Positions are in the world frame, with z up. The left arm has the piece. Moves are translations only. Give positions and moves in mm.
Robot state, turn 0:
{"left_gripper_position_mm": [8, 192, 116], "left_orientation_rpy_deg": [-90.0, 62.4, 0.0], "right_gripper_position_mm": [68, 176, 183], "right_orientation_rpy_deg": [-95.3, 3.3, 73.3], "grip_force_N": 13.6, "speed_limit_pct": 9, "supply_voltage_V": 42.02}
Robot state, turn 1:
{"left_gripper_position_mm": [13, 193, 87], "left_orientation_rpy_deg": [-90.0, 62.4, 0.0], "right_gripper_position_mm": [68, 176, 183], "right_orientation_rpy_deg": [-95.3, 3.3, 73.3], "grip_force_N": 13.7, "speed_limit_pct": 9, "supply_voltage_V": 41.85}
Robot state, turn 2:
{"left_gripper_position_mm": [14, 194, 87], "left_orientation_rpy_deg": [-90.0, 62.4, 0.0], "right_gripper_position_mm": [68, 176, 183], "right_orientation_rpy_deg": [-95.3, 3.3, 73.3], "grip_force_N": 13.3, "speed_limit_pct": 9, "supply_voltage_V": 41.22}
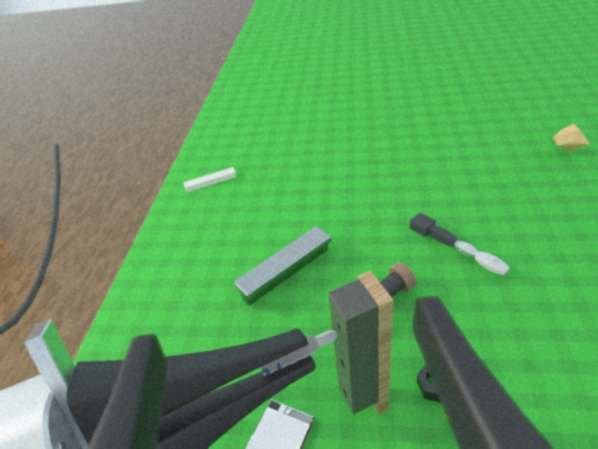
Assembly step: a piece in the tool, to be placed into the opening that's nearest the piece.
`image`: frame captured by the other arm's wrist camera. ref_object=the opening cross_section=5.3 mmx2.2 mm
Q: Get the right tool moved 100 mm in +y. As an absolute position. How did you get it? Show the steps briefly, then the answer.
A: Now at [68, 176, 183]
Move by [0, 100, 0]
x: 68 + 0 = 68
y: 176 + 100 = 276
z: 183 + 0 = 183
Answer: [68, 276, 183]
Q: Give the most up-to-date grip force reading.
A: 13.3 N
